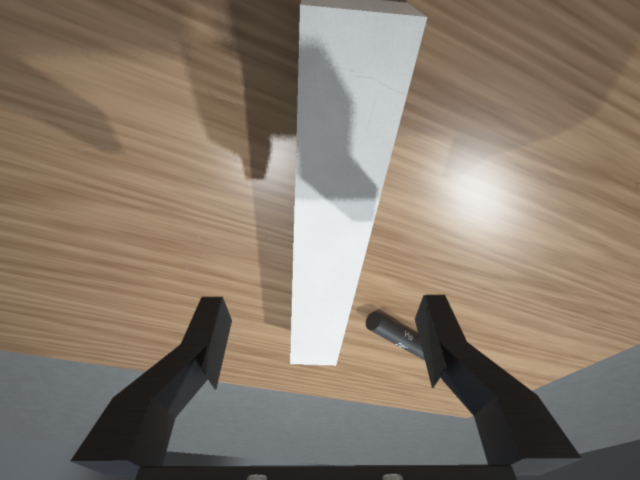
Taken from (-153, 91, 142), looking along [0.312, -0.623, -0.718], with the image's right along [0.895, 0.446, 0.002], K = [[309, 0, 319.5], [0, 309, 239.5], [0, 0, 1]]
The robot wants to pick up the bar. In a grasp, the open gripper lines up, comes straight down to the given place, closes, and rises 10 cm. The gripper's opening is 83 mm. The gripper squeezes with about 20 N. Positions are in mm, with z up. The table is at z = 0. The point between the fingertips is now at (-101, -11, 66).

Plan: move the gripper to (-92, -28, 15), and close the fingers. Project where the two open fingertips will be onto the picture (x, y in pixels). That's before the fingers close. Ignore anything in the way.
(253, 253) and (392, 252)

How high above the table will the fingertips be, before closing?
15 mm

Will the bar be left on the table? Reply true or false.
false

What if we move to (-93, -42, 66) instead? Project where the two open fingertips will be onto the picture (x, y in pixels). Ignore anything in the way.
(228, 342) and (392, 341)

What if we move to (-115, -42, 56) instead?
(188, 316) and (352, 314)
